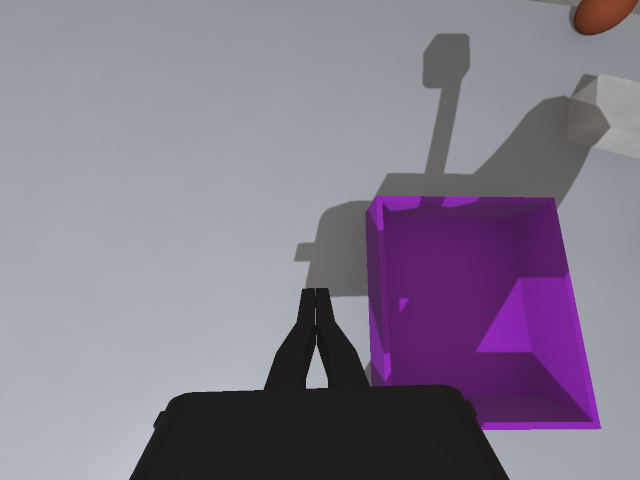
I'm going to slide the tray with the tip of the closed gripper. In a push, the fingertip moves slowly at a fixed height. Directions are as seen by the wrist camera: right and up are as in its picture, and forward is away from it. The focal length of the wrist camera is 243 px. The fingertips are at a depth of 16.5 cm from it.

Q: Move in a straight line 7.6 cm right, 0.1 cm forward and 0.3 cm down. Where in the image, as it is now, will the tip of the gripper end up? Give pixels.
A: [426, 304]

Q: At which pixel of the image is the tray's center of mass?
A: [456, 300]

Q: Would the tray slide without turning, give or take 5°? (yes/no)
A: yes

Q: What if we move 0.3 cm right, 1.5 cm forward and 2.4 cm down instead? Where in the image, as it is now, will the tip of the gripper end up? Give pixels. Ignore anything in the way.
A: [319, 326]

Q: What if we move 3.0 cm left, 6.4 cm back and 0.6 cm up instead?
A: [241, 322]

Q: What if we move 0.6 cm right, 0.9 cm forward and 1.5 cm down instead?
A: [324, 317]

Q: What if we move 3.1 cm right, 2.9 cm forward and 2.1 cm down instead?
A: [354, 316]

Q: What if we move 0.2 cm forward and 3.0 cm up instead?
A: [315, 255]

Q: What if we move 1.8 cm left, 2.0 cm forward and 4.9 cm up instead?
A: [292, 228]
